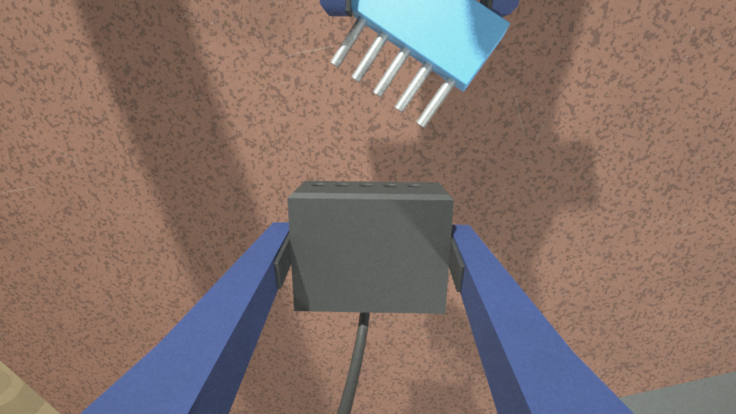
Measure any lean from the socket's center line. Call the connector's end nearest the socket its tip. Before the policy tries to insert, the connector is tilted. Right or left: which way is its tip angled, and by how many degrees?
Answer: Left, 34 degrees
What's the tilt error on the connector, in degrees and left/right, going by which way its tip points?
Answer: 34° left
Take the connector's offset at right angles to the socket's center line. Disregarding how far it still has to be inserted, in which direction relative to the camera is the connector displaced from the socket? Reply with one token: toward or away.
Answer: toward
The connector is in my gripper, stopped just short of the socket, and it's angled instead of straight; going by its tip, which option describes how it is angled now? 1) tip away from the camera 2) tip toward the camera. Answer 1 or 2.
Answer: 2
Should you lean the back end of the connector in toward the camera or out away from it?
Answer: toward
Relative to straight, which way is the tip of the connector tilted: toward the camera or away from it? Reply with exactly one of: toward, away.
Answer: toward
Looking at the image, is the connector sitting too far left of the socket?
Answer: No
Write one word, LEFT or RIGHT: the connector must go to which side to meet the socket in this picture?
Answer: LEFT
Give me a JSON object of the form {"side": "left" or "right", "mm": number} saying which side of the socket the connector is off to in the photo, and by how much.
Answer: {"side": "right", "mm": 2.9}
